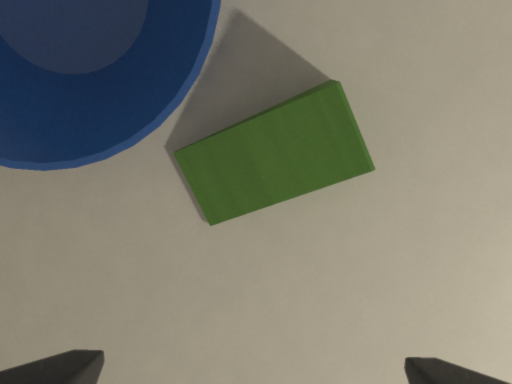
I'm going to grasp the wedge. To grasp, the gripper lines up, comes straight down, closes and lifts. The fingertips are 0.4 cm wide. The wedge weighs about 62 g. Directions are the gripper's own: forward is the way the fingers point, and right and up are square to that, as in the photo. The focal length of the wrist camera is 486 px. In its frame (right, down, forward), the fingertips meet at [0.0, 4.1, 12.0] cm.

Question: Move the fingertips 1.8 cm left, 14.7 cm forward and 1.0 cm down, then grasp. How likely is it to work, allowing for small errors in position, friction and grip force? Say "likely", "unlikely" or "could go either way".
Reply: unlikely

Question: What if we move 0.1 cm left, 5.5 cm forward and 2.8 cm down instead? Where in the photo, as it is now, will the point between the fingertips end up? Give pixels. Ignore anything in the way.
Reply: [250, 337]

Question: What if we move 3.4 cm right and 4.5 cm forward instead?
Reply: [357, 282]
